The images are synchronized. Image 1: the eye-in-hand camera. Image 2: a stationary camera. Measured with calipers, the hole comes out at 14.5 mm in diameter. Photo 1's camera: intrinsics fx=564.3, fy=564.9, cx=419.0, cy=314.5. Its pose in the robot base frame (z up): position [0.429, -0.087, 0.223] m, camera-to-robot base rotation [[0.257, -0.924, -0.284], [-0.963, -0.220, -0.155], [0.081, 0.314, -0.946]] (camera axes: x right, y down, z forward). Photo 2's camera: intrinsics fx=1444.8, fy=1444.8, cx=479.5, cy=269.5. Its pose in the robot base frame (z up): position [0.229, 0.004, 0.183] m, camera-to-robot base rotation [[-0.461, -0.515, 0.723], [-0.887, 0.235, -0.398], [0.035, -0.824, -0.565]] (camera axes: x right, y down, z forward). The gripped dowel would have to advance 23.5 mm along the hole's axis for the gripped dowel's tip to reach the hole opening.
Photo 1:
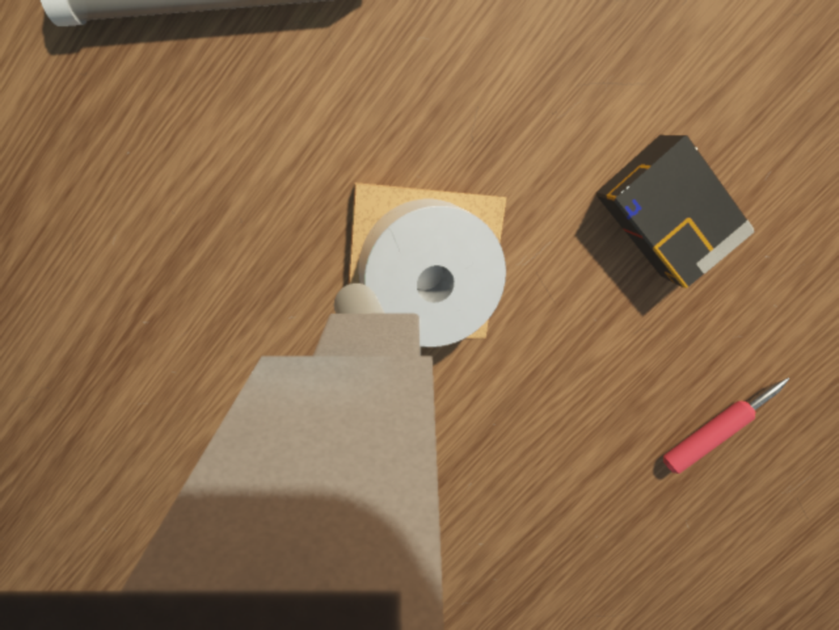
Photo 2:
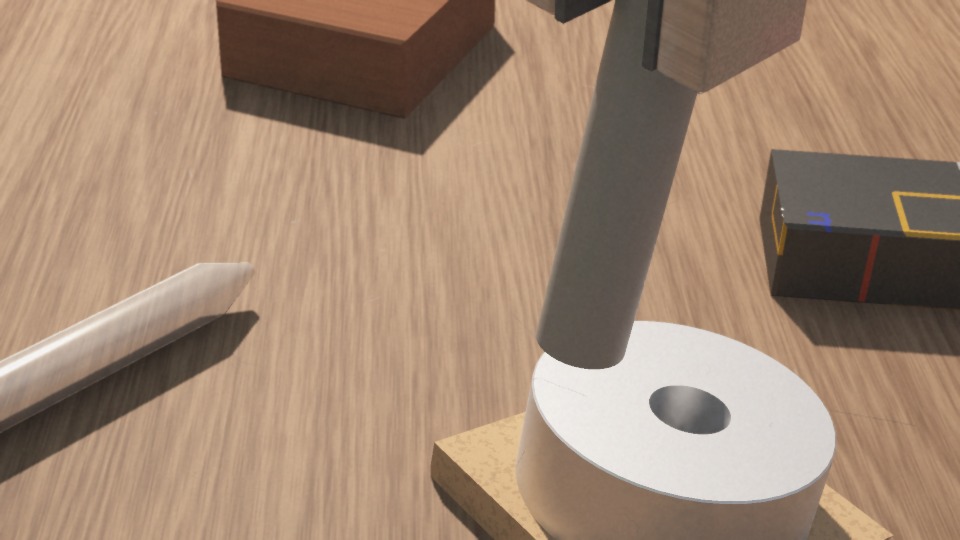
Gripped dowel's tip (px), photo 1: (355, 304)
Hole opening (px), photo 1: (435, 284)
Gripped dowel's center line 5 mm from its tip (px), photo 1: (357, 309)
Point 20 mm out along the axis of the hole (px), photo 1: (449, 300)
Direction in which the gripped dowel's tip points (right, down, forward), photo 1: [-0.23, -0.35, 0.91]
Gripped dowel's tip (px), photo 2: (580, 342)
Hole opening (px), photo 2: (689, 409)
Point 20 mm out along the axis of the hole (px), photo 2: (715, 312)
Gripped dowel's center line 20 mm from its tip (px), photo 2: (609, 229)
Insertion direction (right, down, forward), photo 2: [-0.14, 0.86, 0.49]
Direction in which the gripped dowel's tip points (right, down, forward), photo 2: [-0.18, 0.85, 0.50]
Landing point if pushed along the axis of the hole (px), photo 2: (554, 465)
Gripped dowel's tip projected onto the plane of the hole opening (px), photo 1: (348, 284)
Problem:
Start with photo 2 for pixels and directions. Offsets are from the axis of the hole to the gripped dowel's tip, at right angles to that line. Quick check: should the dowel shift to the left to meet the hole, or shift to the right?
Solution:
It should shift to the right.
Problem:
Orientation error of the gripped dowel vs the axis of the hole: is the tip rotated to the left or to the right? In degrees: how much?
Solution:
2° left
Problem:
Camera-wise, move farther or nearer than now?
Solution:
Farther
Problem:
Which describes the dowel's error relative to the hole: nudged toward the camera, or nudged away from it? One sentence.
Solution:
It's nudged toward the camera.
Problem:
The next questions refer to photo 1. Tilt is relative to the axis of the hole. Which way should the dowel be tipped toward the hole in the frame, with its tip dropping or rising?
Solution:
dropping
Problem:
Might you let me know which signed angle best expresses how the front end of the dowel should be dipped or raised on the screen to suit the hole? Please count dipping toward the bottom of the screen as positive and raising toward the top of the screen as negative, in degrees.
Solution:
+2°
